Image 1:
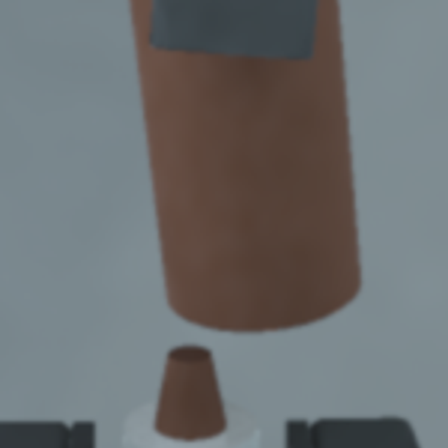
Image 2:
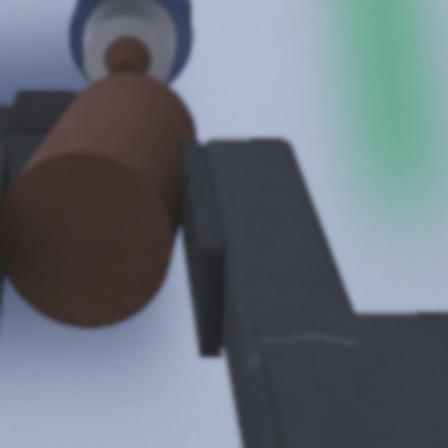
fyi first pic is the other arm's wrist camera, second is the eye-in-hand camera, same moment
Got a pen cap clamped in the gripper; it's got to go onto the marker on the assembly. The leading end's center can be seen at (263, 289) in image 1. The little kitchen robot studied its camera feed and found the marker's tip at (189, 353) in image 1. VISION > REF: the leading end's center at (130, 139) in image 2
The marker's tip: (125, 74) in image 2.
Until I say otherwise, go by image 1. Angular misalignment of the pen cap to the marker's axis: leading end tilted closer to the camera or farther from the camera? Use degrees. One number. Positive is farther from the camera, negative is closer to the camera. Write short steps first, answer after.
Leading end at (263, 289)
20 mm back along its center line: (243, 91)
If it were straight, that would be at (263, 86)
The difference has a component of 3.6 px closer to the camera
At about 2.03 px/mm, that's 3.6 / 2.03 = 1.8 mm
Its tail end leans asin(1.8 / 20) = 5° that way, so its leading end points farther from the camera
Answer: 5

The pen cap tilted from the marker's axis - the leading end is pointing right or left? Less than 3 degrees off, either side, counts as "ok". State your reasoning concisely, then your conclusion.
Leading end at (263, 289)
20 mm back along its center line: (243, 91)
If it were straight, that would be at (263, 86)
The difference has a component of 20.7 px left
At about 10.74 px/mm, that's 20.7 / 10.74 = 1.9 mm
Its tail end leans asin(1.9 / 20) = 5° that way, so its leading end points right
Answer: Right

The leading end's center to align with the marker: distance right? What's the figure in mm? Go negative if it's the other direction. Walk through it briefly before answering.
Leading end at (263, 289), marker at (189, 353)
Gap along the axis ≈ 6.1 mm
Pushed straight on, it lands at (263, 349)
Its miss has a component of 74.2 px right
Scale that way ≈ 10.29 px/mm
Offset = 74.2 / 10.29 = 7.2 mm
Answer: -7.2

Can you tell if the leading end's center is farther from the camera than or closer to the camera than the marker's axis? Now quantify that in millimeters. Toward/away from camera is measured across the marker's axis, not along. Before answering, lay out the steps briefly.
Image 1: leading end at (263, 289), marker at (189, 353)
Image 2: leading end at (130, 139), marker at (125, 74)
Let g be the gap along the axis, d the offset away from image 1's camera, and s the offset to the right in image 1
s ≈ 7.2 mm
In image 1 it looks 6.0 mm out along the axis: 0.93 g + 0.38 d - 0.01 s = 6.0
In image 2 it looks 1.9 mm across the axis (right is positive): 0.99 d + 0.11 s = 1.9
Solving: g = 6.1 mm, d = 1.1 mm
Answer: 1.1 mm farther
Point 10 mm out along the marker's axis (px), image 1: (188, 254)
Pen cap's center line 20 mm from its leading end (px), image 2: (110, 183)
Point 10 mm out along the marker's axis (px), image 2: (122, 98)
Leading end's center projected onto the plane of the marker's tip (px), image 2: (131, 123)

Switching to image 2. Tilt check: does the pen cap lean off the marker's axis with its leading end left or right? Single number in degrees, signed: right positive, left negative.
6

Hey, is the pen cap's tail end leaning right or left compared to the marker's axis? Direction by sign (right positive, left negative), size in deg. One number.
-6
